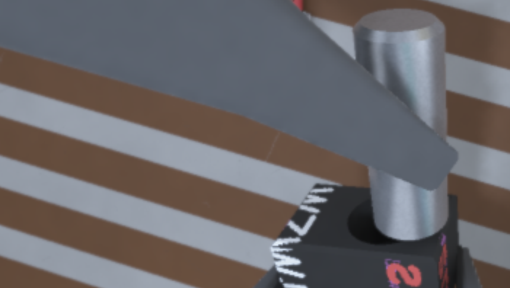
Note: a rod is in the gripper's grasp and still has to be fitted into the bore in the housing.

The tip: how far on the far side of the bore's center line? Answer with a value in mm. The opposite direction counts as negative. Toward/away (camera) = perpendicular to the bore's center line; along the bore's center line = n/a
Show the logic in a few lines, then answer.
Tip at (411, 220), bore at (387, 218)
Gap along the axis ≈ 2.4 mm
Pushed straight in, it lands at (412, 226)
Its miss has a component of 11.6 px to the near side
Scale that way ≈ 2.01 px/mm
Offset = 11.6 / 2.01 = 5.8 mm
So: -5.8

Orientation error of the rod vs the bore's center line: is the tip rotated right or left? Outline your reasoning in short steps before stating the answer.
Tip at (411, 220)
50 mm back along its center line: (401, 68)
If it were straight, that would be at (396, 68)
The difference has a component of 5.2 px right
At about 3.94 px/mm, that's 5.2 / 3.94 = 1.3 mm
Its rear end leans asin(1.3 / 50) = 1° that way, so its tip points left
So: Left
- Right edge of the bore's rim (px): (426, 213)
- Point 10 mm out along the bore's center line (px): (383, 192)
